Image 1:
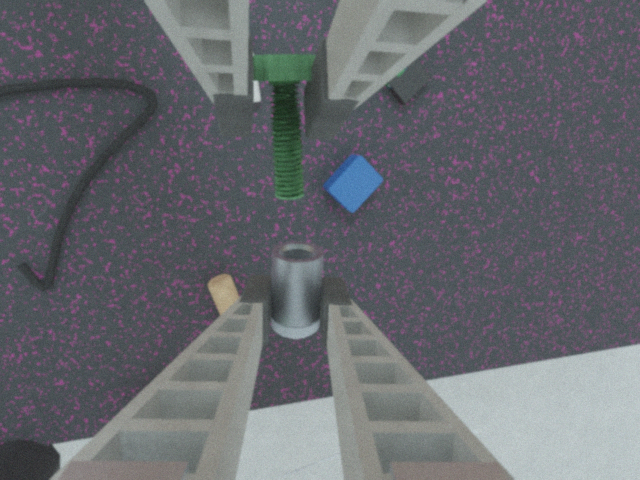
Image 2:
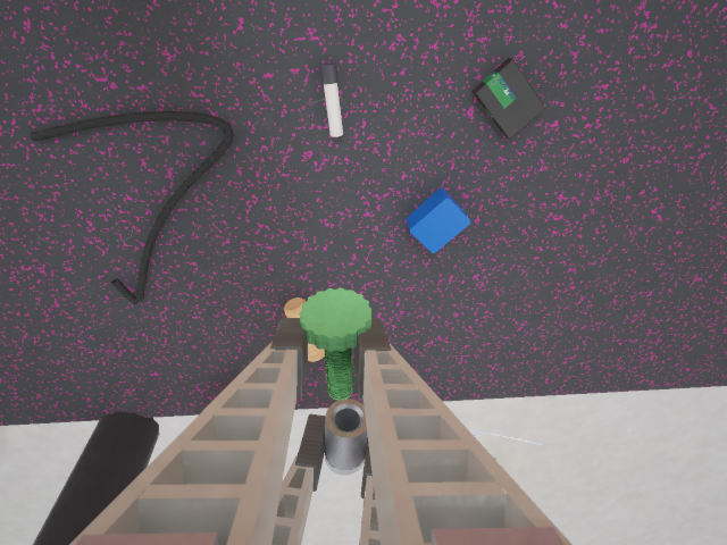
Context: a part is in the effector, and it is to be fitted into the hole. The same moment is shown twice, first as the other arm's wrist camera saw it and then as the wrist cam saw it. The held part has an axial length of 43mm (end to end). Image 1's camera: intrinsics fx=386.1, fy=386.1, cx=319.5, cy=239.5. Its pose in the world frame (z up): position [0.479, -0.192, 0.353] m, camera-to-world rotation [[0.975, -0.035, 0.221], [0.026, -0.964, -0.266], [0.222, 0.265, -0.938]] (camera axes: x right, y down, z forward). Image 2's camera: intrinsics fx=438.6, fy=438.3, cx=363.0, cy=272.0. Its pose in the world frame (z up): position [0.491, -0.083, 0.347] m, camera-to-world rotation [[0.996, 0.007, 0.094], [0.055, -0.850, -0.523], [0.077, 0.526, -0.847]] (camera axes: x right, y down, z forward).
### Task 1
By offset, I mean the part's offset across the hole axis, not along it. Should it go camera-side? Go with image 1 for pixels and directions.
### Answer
No.

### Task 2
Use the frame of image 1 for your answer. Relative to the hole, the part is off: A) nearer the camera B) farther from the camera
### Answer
A

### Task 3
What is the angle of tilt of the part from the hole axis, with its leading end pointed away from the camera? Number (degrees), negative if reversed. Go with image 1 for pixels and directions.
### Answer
0

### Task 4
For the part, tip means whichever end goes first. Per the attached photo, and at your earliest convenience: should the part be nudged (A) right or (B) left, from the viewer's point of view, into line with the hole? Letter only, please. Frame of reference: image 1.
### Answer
A

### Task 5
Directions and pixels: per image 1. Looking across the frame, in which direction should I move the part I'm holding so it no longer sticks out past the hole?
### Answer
To the right.
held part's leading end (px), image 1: [289, 195]
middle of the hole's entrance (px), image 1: [297, 251]
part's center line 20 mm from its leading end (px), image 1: [286, 135]
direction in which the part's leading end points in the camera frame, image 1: [0.02, 0.92, 0.38]
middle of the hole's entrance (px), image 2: [347, 417]
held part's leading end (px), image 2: [340, 390]
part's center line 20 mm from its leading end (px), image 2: [338, 356]
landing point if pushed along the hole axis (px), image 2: [338, 421]
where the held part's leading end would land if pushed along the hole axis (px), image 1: [288, 253]
